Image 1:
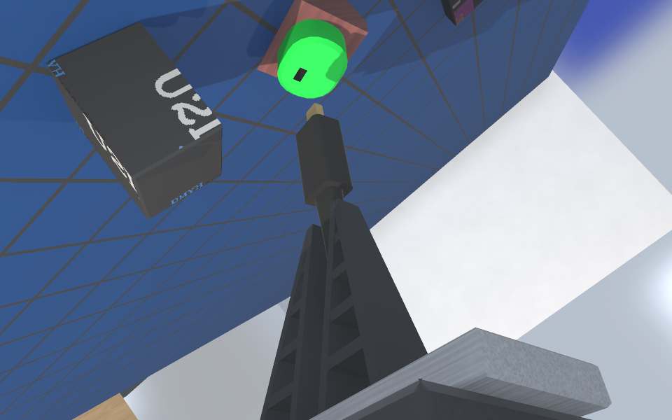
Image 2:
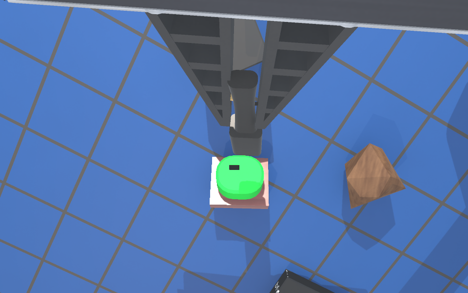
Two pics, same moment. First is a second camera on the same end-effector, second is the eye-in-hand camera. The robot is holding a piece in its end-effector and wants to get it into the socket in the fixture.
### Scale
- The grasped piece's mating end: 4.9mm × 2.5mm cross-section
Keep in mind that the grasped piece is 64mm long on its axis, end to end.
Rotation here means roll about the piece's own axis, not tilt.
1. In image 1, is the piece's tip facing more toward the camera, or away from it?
away
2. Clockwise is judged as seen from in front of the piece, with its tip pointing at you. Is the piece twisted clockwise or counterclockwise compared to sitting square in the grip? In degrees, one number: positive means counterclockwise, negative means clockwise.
0
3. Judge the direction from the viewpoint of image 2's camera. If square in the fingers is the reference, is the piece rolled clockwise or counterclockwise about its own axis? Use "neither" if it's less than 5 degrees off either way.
neither
